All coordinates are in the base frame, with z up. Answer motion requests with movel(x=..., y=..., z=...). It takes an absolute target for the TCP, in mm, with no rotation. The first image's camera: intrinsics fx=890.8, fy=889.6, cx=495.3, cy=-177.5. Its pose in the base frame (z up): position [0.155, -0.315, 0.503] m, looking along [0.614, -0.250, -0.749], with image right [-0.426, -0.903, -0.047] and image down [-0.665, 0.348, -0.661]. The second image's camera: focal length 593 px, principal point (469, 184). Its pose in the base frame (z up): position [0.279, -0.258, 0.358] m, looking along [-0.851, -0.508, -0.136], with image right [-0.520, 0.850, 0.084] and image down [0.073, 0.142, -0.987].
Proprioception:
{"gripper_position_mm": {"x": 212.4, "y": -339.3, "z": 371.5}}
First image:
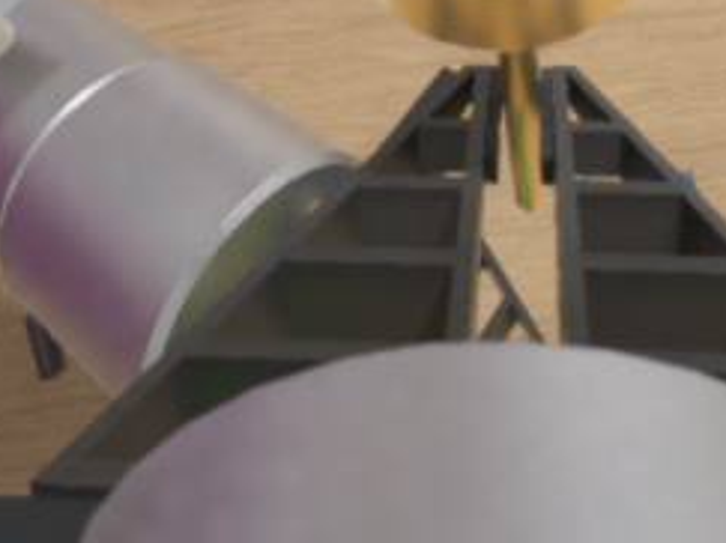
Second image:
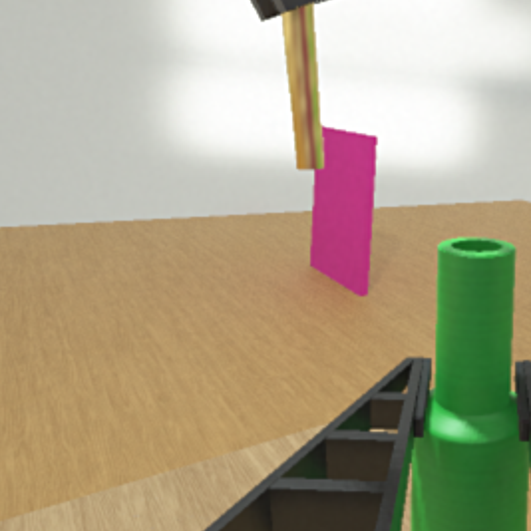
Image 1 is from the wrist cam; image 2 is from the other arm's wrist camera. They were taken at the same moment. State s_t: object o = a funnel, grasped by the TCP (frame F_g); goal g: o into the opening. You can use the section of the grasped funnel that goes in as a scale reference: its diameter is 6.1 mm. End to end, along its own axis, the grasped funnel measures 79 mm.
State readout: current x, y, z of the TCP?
{"x": 212.4, "y": -339.3, "z": 371.5}
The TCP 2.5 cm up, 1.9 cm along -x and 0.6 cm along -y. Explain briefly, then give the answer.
Now at {"x": 212.4, "y": -339.3, "z": 371.5}
Move by {"x": -19.0, "y": -6.0, "z": 25.0}
x: 212.4 - 19.0 = 193.4
y: -339.3 - 6.0 = -345.3
z: 371.5 + 25.0 = 396.5
Answer: movel(x=193.4, y=-345.3, z=396.5)
